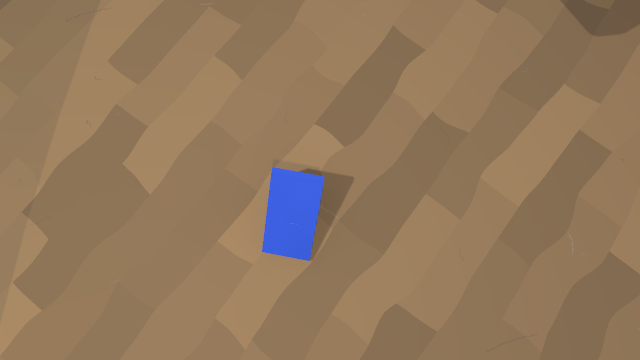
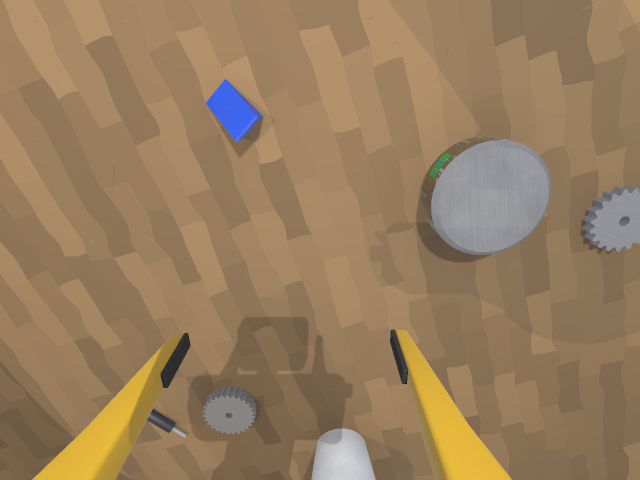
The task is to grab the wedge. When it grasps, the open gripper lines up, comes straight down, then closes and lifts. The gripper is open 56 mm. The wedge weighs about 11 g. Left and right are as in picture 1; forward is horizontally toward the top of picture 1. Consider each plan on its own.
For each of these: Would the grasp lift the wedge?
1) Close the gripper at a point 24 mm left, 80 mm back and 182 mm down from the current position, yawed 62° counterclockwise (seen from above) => No.
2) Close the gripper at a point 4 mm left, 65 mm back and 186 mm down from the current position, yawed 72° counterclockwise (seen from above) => Yes.
